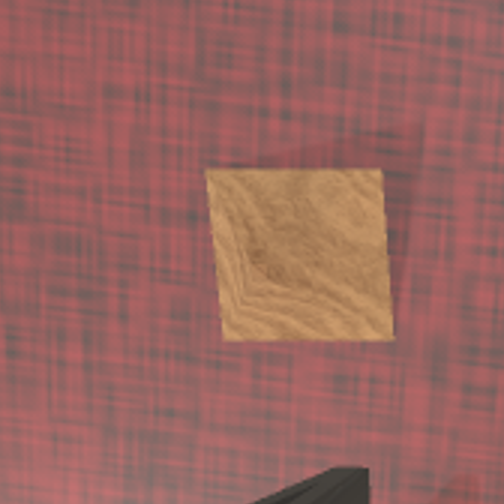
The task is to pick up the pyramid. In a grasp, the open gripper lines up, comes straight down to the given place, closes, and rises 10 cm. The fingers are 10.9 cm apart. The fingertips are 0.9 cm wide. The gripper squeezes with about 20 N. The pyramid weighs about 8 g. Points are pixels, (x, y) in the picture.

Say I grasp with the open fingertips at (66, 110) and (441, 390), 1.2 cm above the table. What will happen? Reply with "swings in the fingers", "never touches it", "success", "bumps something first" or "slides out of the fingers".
slides out of the fingers
